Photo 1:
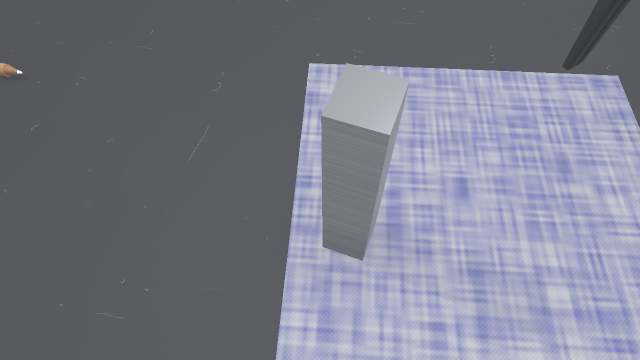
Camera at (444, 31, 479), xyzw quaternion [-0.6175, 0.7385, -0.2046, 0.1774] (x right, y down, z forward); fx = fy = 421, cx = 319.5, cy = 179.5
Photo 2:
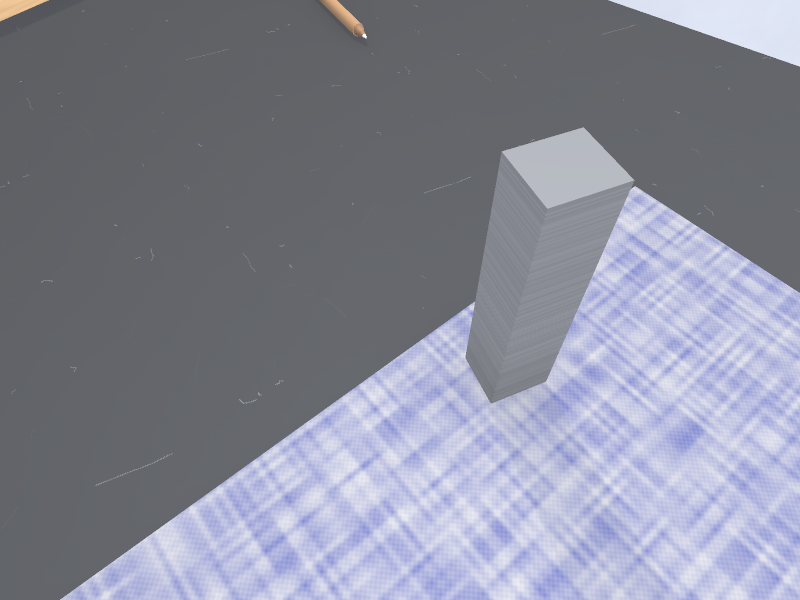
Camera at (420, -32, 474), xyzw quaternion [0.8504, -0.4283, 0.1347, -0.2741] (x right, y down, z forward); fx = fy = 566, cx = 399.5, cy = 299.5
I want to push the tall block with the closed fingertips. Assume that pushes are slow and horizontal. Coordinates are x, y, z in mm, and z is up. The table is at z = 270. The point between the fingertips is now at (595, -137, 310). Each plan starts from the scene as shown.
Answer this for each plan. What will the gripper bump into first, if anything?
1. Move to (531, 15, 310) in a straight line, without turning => The tall block
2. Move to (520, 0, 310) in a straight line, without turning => The tall block
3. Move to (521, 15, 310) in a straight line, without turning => The tall block
